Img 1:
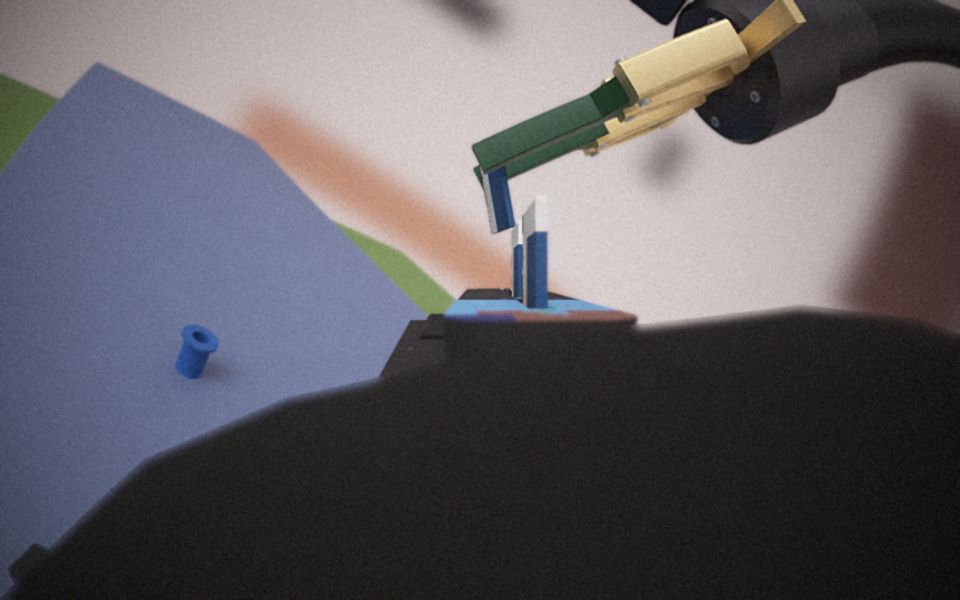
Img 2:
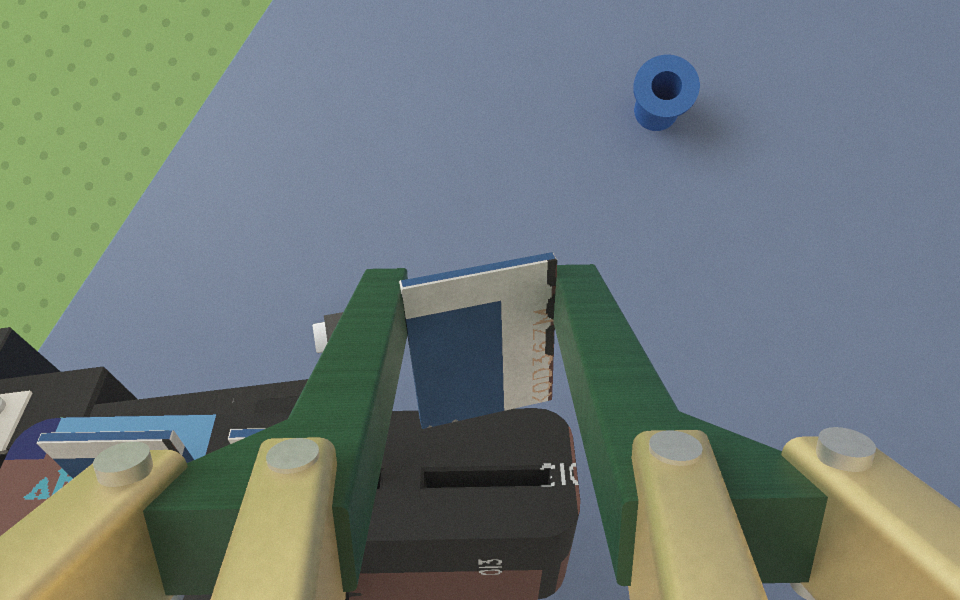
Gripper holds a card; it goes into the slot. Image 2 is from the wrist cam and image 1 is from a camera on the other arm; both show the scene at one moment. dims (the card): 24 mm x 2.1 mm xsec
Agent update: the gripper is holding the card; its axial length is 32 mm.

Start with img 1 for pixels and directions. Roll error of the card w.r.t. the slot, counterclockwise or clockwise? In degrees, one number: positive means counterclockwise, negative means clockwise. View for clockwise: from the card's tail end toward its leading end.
13.7
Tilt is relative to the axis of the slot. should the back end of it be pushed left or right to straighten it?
right
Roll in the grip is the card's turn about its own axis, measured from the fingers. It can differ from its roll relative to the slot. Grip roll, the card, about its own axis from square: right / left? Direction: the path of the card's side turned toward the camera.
Right
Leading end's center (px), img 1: (502, 230)
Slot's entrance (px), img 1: (509, 289)
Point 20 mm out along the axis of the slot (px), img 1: (509, 234)
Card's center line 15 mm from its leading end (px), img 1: (495, 190)
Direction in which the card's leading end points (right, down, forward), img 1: [0.17, 0.98, 0.08]
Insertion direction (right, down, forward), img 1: [0.00, 1.00, 0.05]
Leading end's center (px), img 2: (486, 410)
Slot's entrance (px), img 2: (487, 477)
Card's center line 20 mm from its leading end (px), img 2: (482, 328)
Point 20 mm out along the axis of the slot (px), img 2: (486, 426)
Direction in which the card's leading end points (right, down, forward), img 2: [0.04, 0.77, 0.64]
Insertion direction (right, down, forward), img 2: [0.01, 0.65, 0.76]
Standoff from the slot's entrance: 21.1 mm
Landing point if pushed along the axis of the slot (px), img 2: (487, 465)
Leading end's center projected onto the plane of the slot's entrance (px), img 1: (502, 289)
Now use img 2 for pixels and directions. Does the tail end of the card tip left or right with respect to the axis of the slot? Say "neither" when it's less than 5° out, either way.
neither
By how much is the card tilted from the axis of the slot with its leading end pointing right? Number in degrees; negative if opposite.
1.5
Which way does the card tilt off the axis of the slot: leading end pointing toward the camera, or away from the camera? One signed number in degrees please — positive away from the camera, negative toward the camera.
-9.7
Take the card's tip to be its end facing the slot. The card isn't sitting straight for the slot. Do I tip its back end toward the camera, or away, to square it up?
Toward
